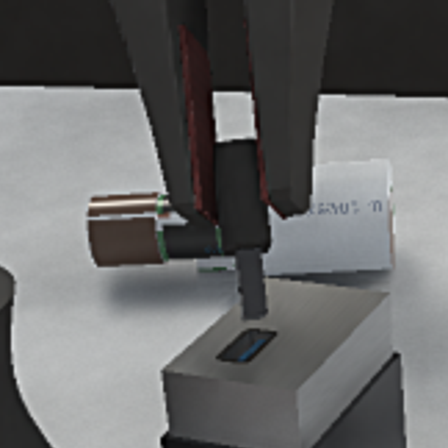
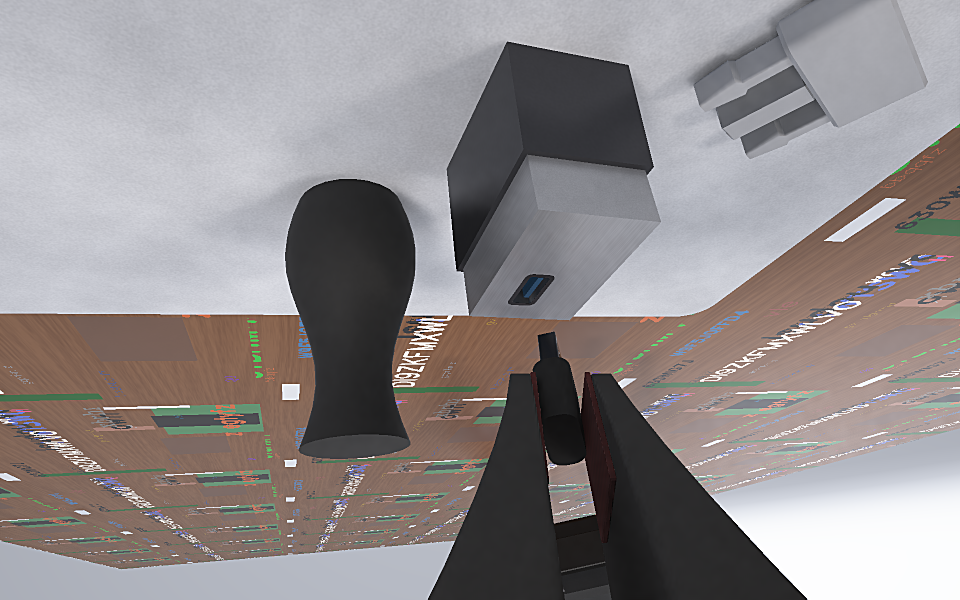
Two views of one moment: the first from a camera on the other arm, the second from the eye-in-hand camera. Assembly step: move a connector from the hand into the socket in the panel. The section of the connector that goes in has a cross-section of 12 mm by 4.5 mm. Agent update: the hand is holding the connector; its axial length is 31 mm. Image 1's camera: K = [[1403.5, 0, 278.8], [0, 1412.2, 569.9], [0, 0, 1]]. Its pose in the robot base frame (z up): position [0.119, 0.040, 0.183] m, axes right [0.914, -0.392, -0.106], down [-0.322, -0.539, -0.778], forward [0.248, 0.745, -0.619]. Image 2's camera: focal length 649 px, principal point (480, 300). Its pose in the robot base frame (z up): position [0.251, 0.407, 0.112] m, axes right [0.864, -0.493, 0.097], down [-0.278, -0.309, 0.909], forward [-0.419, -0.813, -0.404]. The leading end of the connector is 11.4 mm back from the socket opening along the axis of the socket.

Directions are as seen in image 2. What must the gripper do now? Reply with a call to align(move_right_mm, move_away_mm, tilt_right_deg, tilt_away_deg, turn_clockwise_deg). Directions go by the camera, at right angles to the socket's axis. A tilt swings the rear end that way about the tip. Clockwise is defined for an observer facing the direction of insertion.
align(-2.2, -12.6, 2, 28, 32)
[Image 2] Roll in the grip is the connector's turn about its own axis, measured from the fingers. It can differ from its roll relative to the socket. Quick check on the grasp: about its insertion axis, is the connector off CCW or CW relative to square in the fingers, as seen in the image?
CCW
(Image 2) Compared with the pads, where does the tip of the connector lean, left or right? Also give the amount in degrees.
0°
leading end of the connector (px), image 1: (254, 317)
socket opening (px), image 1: (247, 345)
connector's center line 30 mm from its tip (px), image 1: (235, 151)
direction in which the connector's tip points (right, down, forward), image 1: [0.11, 0.99, 0.11]
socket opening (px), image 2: (530, 290)
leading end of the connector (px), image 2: (550, 350)
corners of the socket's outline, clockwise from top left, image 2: (530, 276), (550, 277), (530, 303), (511, 302)
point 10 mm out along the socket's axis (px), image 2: (537, 326)
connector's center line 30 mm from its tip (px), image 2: (563, 438)
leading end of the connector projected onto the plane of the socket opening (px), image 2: (543, 311)
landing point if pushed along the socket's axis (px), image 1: (259, 373)
